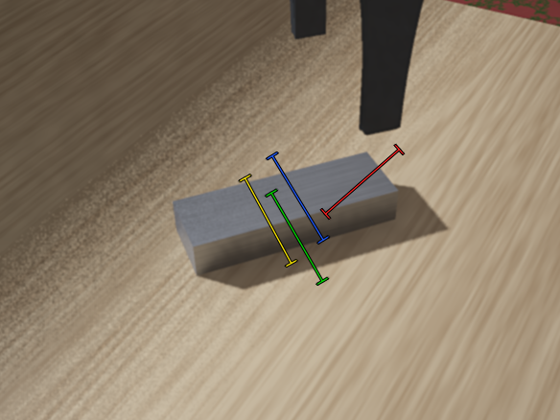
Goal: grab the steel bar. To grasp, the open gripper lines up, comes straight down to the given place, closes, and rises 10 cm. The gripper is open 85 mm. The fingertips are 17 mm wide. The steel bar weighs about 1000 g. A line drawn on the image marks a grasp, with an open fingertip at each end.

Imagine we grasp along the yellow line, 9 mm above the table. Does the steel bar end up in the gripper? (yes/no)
yes
